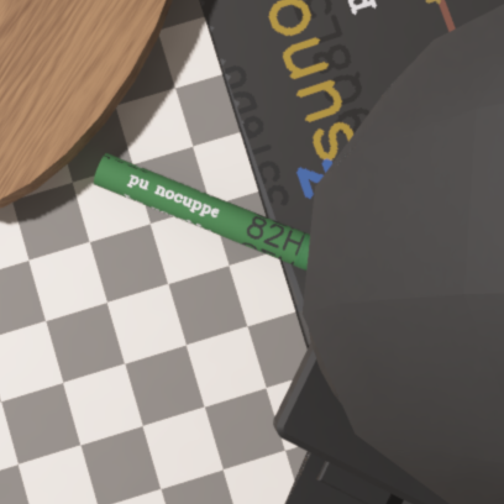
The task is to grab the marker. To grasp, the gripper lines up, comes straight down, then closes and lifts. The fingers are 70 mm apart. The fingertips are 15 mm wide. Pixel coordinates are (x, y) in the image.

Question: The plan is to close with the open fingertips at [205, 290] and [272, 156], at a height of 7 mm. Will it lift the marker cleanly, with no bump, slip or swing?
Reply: Yes
